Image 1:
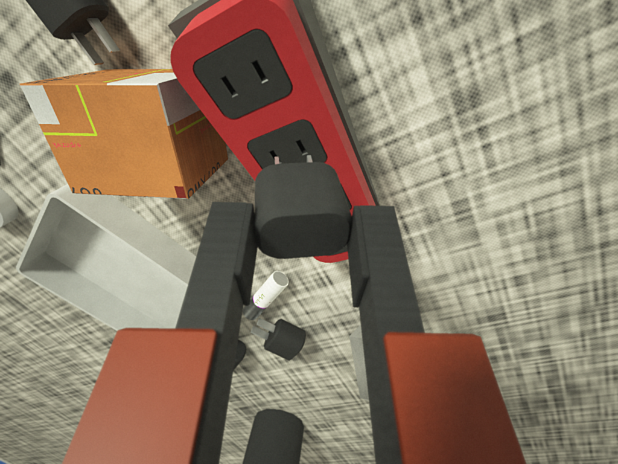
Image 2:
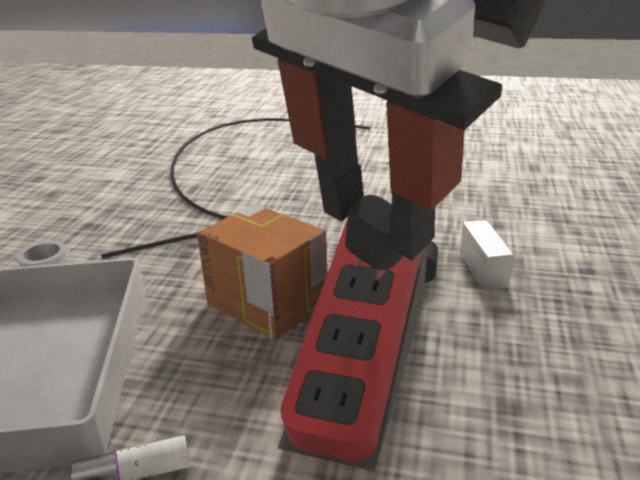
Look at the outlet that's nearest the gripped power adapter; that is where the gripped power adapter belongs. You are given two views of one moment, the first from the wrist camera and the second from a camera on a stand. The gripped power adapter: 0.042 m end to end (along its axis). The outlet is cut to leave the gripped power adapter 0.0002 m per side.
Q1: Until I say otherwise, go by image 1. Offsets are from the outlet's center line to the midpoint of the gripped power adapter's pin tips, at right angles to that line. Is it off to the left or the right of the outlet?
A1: right
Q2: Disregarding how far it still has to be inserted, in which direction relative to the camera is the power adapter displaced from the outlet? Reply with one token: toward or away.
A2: toward
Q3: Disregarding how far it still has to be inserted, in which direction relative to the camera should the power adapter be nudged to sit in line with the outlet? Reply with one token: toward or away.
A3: away
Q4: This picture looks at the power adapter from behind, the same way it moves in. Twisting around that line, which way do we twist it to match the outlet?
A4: Counterclockwise.
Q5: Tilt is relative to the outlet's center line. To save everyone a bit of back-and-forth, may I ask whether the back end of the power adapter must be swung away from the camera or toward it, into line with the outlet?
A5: Away
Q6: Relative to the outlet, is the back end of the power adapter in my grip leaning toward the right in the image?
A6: Yes
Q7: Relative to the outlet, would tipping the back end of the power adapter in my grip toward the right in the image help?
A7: No
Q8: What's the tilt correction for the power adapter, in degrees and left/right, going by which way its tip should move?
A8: 6.8° right
